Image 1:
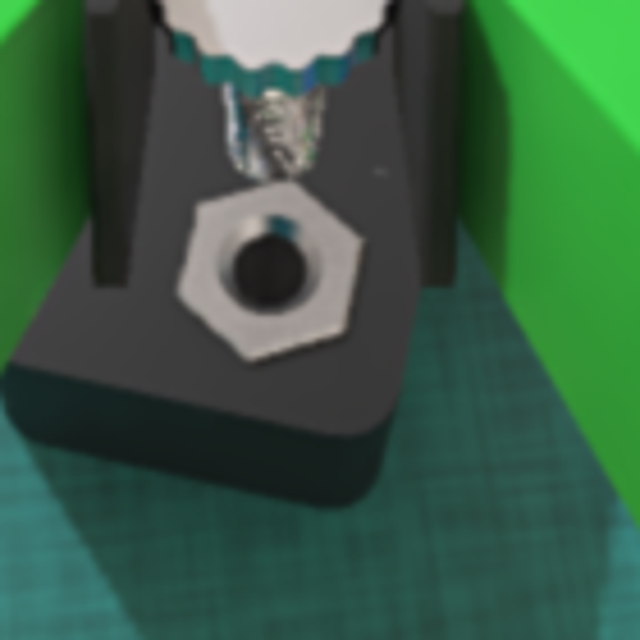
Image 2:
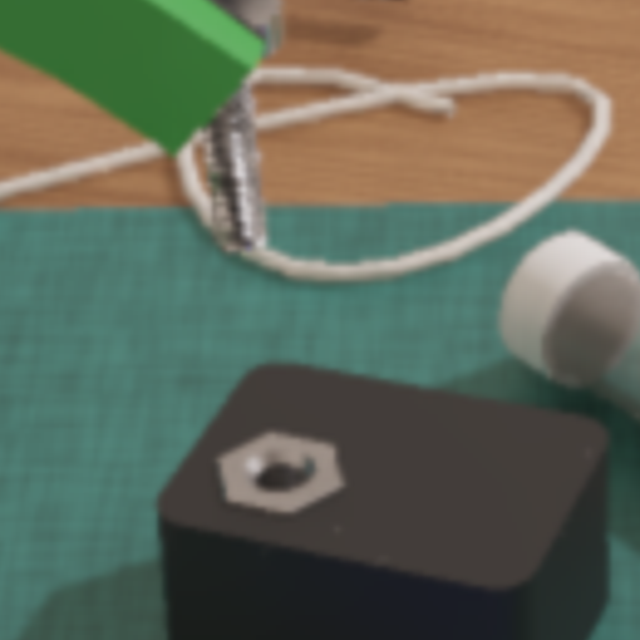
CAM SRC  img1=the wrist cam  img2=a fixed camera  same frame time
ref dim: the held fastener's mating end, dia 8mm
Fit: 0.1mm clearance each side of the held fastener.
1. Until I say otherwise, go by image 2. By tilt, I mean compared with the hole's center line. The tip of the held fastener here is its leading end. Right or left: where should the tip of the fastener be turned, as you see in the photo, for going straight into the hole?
left
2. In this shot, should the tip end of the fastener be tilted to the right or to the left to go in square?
It should be tilted to the left.
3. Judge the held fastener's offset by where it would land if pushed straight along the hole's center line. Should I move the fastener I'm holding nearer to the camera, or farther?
I should move it nearer.
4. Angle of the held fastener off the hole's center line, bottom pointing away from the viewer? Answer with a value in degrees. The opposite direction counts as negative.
-1
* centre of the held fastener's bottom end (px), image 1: (274, 143)
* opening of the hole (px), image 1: (269, 264)
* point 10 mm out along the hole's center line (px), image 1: (271, 230)
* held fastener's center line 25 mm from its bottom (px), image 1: (274, 26)
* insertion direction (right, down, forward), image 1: [-0.02, 0.52, 0.86]
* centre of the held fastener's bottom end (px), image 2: (240, 239)
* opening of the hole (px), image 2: (279, 470)
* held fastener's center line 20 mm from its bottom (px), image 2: (227, 121)
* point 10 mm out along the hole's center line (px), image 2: (276, 417)
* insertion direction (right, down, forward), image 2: [0.05, 0.86, 0.51]
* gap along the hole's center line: 41.4 mm
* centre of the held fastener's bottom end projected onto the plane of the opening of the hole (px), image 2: (254, 468)
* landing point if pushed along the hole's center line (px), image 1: (267, 299)
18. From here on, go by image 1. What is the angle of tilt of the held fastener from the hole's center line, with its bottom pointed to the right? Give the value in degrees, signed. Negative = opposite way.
1
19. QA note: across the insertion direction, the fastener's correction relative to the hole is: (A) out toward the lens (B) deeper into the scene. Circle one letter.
B
